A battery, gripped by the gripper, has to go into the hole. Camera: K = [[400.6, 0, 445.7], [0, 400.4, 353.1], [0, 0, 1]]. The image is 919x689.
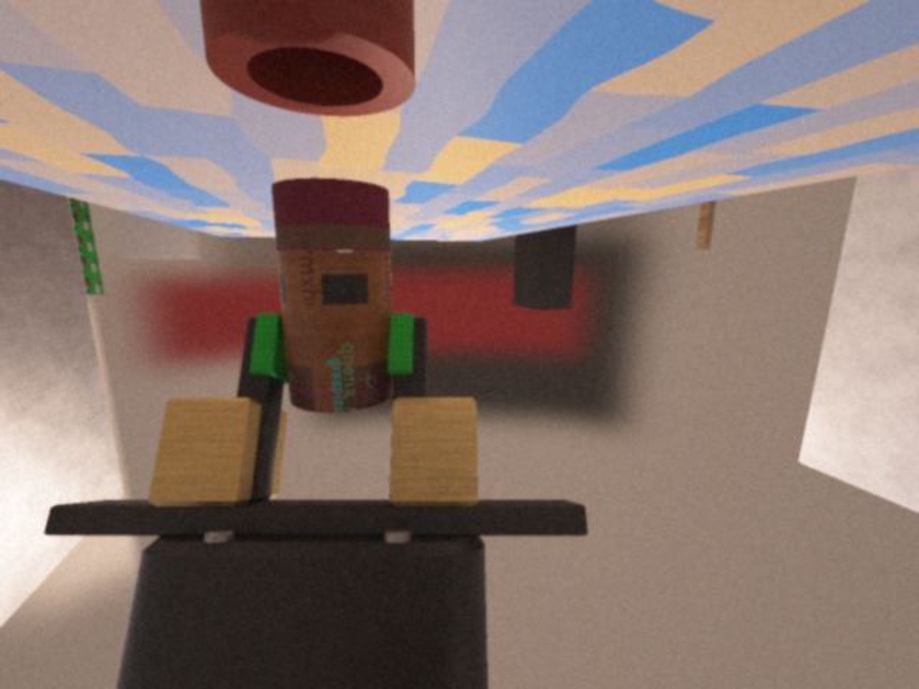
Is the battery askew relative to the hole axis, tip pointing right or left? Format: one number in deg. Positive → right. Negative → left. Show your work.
Tip at [332, 188]
50 mm back along its center line: [344, 396]
If it were straight, that would be at [344, 396]
The difference has a component of 0.0 px right
At about 4.03 px/mm, that's 0.0 / 4.03 = 0.0 mm
Its back end leans asin(0.0 / 50) = 0° that way
Answer: 0

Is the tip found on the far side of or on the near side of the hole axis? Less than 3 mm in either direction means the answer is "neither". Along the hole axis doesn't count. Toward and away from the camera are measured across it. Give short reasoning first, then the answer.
Tip at [332, 188], hole at [318, 81]
Gap along the axis ≈ 19.5 mm
Pushed straight in, it lands at [326, 94]
Its miss has a component of 11.9 px to the far side
Scale that way ≈ 1.98 px/mm
Offset = 11.9 / 1.98 = 6.0 mm
Answer: far side

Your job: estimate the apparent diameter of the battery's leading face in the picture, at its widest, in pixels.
118 px

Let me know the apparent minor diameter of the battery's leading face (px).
21 px

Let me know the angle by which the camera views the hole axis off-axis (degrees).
69°

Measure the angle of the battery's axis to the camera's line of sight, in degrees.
80°

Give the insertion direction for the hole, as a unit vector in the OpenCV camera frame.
[0.00, -0.98, -0.21]

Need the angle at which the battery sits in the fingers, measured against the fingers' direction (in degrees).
28°

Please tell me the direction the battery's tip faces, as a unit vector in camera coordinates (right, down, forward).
[0.00, -0.98, -0.21]
